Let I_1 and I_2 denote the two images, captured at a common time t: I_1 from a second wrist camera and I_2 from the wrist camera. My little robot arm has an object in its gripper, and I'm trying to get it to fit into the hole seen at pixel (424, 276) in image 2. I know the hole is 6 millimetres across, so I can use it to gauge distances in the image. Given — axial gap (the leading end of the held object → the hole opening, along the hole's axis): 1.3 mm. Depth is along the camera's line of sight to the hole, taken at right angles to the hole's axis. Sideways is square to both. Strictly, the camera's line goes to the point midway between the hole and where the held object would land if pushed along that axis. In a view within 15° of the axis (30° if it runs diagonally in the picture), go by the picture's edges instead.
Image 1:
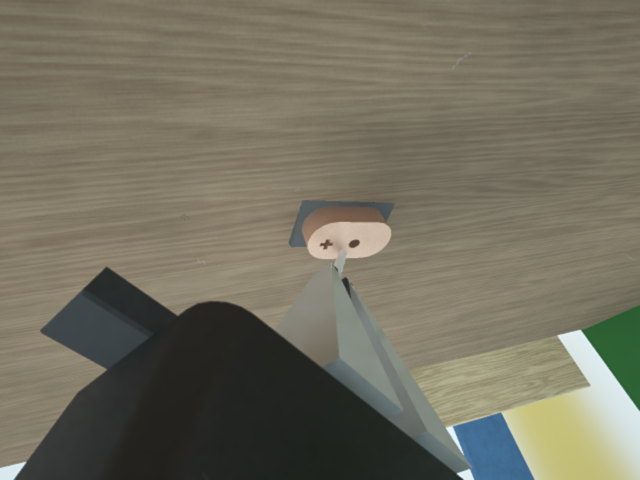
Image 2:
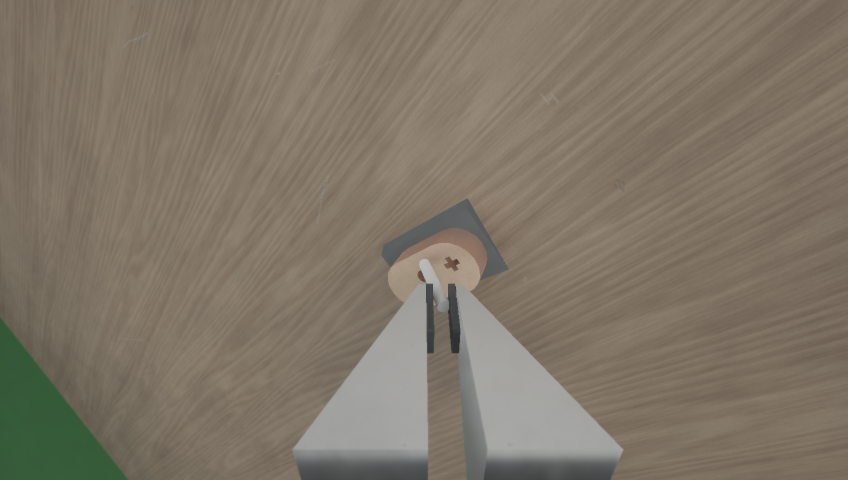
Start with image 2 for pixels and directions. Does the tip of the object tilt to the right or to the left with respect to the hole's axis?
Left
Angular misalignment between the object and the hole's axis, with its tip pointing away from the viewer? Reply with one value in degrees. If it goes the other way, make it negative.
25
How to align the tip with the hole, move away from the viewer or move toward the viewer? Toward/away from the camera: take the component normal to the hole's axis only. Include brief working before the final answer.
Image 2: tip at [424, 263], hole at [424, 276]
Image 1: tip at [342, 253], hole at [354, 243]
Let g be the gap along the axis, d the offset away from image 2's camera, and s the offset to the right in image 2
s ≈ -2.6 mm
In image 2 it looks -4.1 mm out along the axis: 0.68 g + 0.74 d + 0.01 s = -4.1
In image 1 it looks -7.2 mm across the axis (right is positive): 0.98 d + 0.18 s = -7.2
Solving: g = 1.5 mm, d = -6.9 mm
Final answer: Away
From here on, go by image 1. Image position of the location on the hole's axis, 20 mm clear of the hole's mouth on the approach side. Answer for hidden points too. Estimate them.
[369, 275]
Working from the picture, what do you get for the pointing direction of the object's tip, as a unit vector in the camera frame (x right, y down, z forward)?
[0.22, -0.41, 0.89]
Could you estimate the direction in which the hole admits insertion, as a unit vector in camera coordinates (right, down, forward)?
[-0.27, -0.68, 0.68]
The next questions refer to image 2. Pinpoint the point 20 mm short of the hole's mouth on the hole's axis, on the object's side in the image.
[404, 307]
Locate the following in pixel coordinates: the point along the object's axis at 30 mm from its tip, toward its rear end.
[443, 304]
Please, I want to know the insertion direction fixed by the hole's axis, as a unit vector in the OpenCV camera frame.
[0.36, -0.50, 0.79]
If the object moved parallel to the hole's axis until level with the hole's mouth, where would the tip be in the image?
[425, 261]
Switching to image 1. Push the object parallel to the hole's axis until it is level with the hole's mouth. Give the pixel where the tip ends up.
[341, 251]
